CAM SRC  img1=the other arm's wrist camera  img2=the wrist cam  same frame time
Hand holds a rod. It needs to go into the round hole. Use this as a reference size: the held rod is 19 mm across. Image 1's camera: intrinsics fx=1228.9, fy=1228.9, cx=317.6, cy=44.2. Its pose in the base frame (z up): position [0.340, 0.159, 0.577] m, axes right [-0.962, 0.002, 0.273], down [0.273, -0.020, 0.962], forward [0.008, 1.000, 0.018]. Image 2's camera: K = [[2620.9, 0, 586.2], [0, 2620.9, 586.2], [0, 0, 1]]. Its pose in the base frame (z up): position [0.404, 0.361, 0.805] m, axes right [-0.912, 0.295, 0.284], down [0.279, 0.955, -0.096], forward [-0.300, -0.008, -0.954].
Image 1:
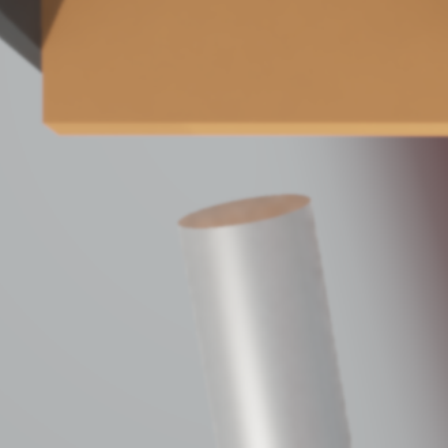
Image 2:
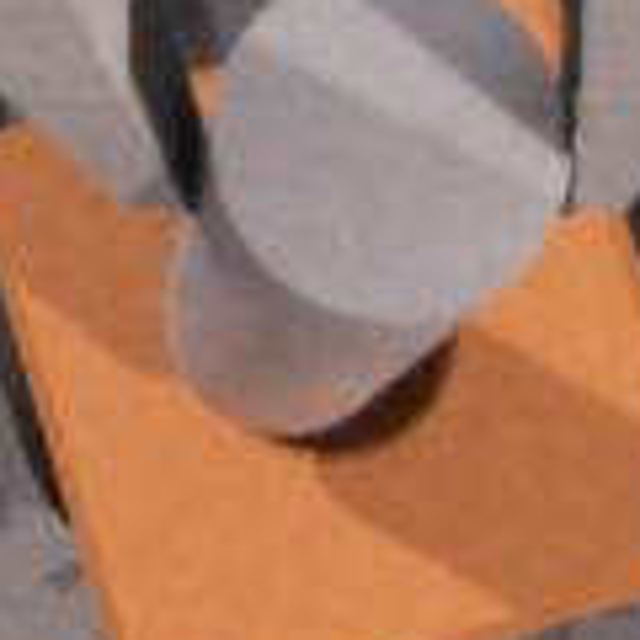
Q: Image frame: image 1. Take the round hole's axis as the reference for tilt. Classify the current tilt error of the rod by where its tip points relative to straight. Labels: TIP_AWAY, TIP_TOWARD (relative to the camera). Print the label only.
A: TIP_TOWARD

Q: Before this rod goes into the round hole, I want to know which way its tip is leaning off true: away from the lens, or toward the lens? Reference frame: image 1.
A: Toward the lens

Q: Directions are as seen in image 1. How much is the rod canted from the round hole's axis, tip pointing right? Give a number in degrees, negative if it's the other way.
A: -10

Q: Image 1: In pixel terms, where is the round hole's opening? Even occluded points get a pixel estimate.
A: [263, 121]

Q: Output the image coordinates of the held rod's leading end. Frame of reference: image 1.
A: [244, 210]

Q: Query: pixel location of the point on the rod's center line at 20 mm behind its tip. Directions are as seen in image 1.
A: [268, 348]

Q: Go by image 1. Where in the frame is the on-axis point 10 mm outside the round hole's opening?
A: [263, 192]

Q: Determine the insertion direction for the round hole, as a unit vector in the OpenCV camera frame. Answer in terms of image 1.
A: [0.00, -1.00, -0.02]

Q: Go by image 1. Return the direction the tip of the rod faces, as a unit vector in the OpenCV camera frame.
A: [-0.16, -0.98, -0.06]

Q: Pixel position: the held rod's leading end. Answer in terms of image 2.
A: [282, 316]

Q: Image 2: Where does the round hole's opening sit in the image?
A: [326, 330]

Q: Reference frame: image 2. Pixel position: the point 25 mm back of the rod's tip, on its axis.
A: [310, 273]

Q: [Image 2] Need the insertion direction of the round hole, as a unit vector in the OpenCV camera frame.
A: [-0.02, 0.02, 1.00]

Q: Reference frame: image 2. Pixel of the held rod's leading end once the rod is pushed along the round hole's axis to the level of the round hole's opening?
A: [296, 335]

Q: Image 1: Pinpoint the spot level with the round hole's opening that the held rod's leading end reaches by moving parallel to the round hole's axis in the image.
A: [244, 121]

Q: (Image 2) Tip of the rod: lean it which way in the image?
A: Right

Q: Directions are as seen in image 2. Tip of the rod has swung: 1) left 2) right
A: 1
